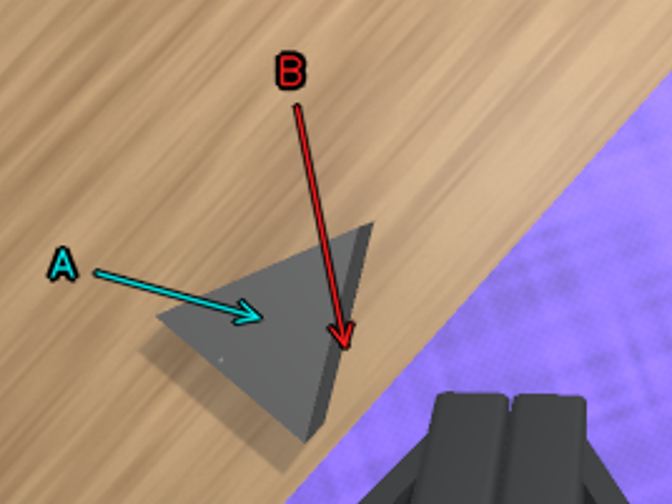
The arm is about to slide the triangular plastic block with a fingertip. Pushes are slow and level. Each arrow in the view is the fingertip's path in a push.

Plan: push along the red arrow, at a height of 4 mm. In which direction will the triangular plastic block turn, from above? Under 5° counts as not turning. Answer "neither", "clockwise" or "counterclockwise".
clockwise
